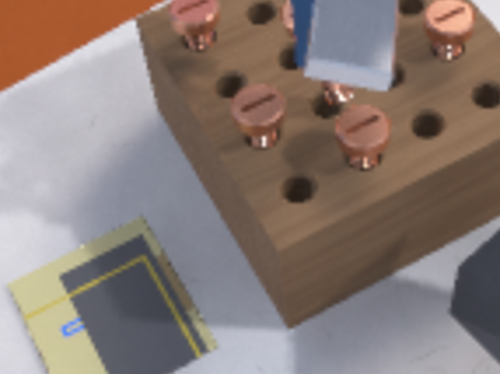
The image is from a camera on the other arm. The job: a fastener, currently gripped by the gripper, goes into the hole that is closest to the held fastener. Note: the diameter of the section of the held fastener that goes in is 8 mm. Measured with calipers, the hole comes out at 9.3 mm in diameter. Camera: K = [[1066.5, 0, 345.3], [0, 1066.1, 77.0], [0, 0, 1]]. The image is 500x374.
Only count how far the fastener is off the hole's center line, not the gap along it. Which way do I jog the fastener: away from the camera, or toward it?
away
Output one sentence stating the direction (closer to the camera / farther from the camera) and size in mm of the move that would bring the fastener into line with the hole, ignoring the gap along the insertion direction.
Move it 3 mm farther from the camera.
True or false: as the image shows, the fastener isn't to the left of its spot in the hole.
True
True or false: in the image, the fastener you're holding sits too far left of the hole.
False
